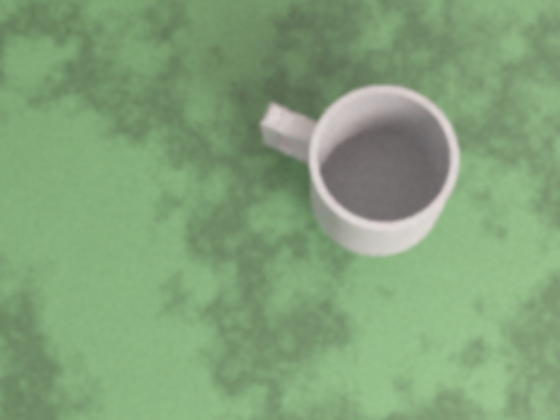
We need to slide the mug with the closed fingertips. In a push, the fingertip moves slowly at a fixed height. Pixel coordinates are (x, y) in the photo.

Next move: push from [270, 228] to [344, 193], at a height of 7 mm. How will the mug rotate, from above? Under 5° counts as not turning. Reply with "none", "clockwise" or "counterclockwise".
none
